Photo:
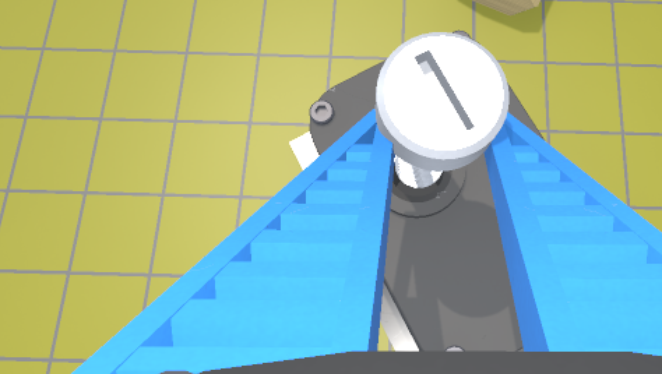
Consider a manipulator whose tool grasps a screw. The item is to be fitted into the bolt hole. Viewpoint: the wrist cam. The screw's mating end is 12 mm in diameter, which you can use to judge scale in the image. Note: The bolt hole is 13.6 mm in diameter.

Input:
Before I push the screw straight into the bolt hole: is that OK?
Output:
No. Tilt the screw's tail end 4.2 deg to the left and 2.8 deg toward the top of the picture, pivoting on its bottom. Then push it straight in.
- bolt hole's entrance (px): (417, 167)
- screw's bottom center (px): (418, 164)
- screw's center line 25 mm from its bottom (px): (427, 139)
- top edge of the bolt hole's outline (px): (417, 141)
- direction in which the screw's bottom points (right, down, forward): [-0.09, 0.34, 0.94]
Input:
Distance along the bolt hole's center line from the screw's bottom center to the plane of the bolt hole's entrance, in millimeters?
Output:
Unclear when looking along the axis: probably 0 to 13 mm. A side view would help.
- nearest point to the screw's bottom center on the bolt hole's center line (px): (416, 164)
